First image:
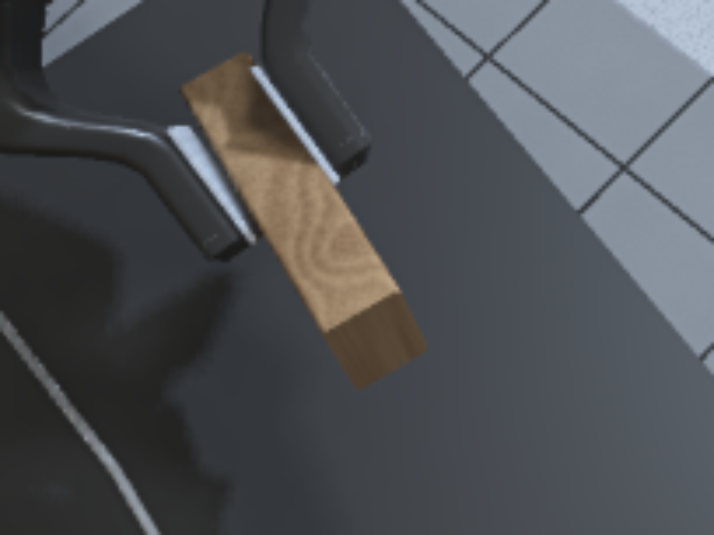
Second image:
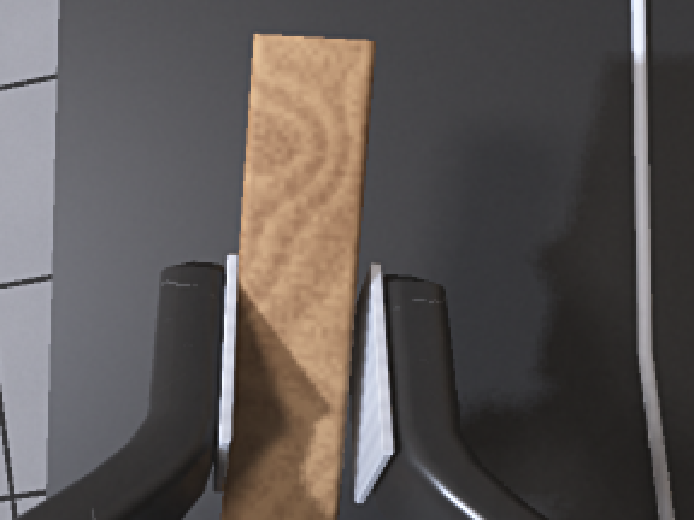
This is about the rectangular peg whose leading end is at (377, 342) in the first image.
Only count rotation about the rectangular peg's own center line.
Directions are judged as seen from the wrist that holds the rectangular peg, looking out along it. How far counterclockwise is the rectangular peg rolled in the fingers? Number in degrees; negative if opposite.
9
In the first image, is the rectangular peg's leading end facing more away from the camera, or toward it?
Toward
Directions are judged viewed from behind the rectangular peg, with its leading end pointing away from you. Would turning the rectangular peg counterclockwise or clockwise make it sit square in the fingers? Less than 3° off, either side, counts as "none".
Clockwise
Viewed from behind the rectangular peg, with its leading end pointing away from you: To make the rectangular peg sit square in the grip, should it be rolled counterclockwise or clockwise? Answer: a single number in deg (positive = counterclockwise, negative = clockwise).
-9
